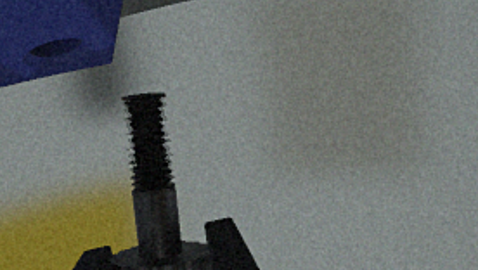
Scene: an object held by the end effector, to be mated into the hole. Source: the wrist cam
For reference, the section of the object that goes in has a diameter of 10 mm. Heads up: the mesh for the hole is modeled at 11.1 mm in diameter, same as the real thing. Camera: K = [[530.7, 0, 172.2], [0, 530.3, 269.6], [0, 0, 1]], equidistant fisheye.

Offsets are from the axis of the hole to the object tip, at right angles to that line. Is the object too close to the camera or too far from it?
Too far
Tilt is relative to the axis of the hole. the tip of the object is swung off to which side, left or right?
right
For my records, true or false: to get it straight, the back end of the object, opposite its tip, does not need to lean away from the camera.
True
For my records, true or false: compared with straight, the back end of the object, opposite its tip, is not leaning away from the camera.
False
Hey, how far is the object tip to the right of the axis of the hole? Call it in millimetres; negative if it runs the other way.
+15.6
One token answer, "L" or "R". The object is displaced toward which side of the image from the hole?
R
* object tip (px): [143, 94]
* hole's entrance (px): [57, 53]
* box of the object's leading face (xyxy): [121, 92, 165, 97]
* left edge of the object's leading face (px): [121, 97]
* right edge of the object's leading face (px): [165, 92]
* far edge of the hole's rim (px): [61, 62]
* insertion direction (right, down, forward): [-0.23, -0.97, -0.07]
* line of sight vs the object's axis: 86°
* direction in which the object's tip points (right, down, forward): [-0.10, -0.96, -0.26]
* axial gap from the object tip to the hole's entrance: 11.3 mm
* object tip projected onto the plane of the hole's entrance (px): [131, 47]
